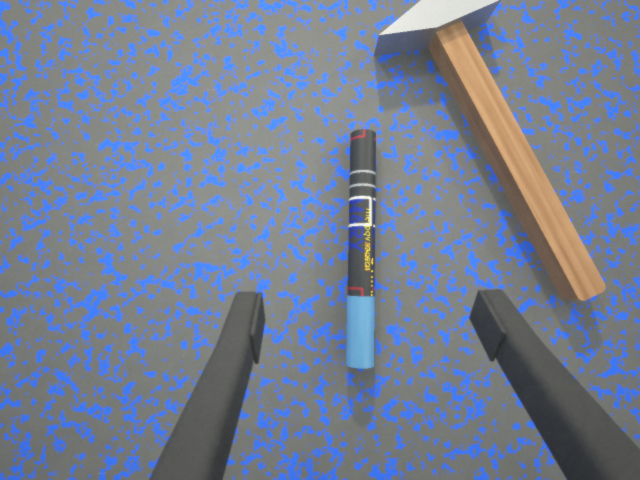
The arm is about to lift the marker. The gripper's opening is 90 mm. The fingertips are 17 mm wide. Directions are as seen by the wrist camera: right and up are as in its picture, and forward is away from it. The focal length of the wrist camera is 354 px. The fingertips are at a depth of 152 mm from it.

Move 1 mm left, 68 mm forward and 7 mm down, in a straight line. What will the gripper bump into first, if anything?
The table

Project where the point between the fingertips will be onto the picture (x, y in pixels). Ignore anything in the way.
(352, 296)

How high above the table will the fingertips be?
-1 mm

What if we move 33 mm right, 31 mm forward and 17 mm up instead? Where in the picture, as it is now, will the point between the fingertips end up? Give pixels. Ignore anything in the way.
(423, 260)

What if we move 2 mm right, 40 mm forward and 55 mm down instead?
(363, 393)

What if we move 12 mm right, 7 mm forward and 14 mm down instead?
(394, 333)

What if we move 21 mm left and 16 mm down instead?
(319, 341)

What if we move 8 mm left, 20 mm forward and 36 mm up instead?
(347, 223)

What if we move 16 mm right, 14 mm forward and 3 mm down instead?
(397, 306)

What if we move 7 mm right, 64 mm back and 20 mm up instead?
(432, 271)

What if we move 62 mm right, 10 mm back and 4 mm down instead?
(526, 319)
